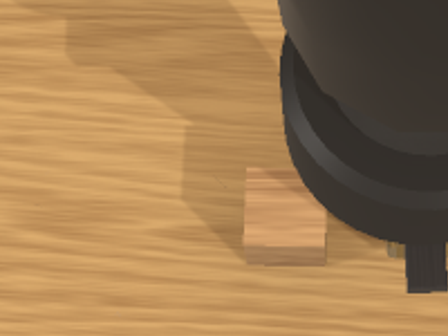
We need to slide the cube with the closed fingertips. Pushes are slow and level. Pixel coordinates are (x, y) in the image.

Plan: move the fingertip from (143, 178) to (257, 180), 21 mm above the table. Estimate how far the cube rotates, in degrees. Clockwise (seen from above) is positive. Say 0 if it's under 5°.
8
